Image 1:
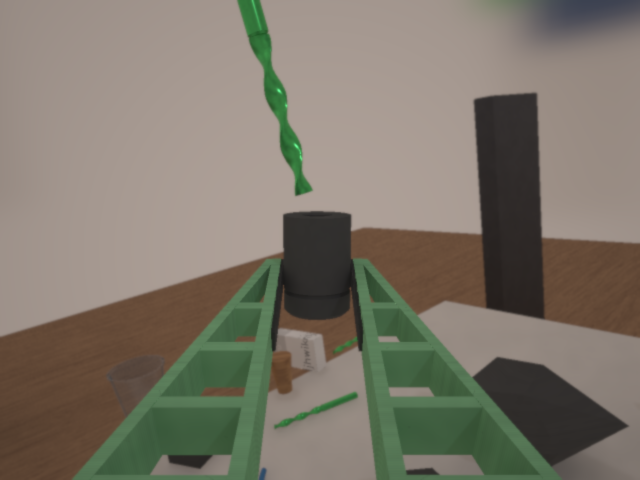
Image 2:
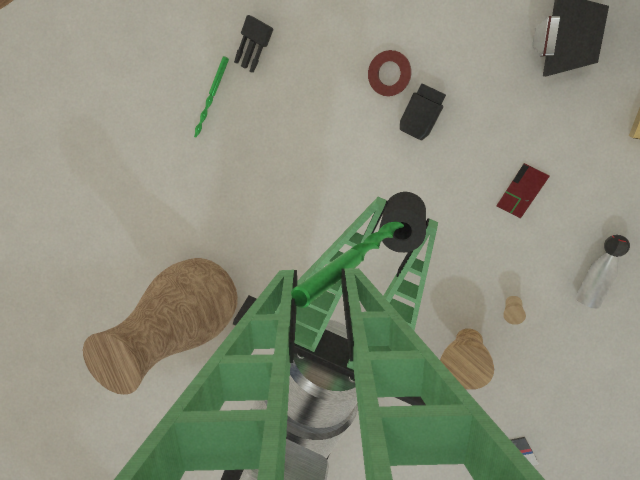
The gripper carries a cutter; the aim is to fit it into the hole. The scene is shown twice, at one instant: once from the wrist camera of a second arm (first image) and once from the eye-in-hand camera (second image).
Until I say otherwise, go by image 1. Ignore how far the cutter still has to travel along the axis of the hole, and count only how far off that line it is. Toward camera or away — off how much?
3.8 mm away from the camera.
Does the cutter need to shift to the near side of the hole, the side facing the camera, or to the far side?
near
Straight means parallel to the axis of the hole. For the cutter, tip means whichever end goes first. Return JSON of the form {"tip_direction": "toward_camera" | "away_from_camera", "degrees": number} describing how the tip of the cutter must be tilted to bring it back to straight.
{"tip_direction": "toward_camera", "degrees": 1.8}
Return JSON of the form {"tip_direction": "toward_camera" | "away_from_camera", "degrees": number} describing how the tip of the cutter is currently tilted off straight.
{"tip_direction": "away_from_camera", "degrees": 1.8}
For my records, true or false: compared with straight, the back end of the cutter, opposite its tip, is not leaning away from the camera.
True
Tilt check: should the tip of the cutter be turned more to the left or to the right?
left
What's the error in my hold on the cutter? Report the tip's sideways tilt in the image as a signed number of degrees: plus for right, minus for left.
15.8°
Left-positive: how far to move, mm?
-3.7 mm
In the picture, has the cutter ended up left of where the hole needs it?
Yes
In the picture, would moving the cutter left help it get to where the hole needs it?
No
